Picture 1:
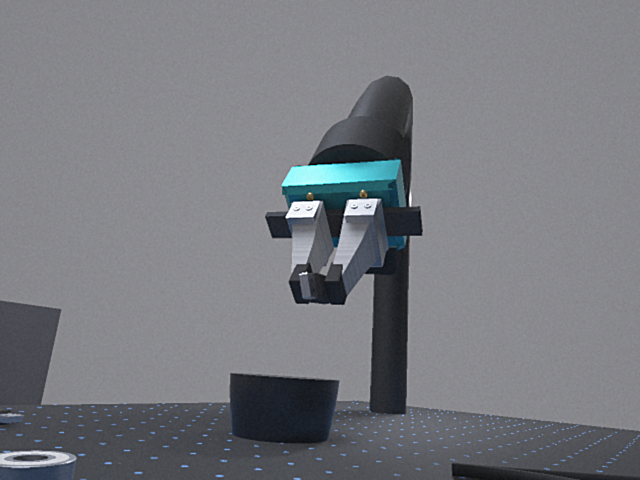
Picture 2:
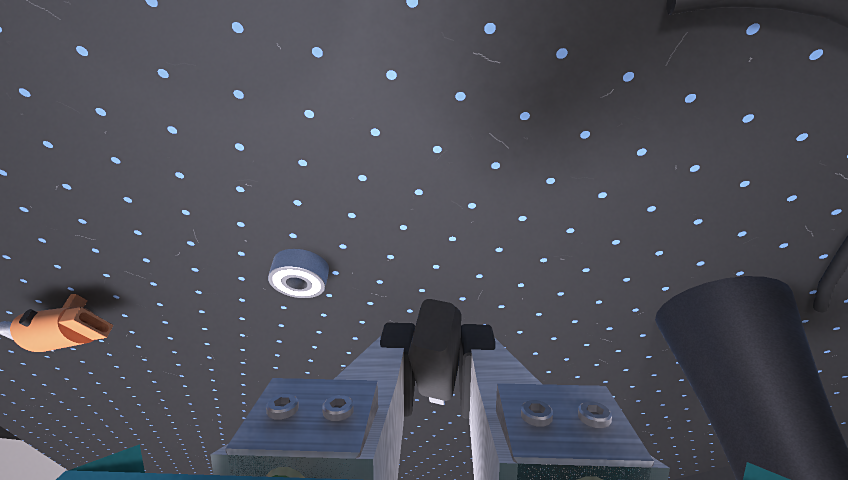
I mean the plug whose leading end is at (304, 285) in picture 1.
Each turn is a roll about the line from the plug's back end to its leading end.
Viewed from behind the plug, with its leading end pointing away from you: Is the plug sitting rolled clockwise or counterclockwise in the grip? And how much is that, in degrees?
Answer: clockwise, 12°
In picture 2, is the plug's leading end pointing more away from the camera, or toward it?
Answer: away
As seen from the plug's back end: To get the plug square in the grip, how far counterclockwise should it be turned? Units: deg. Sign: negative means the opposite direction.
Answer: 12
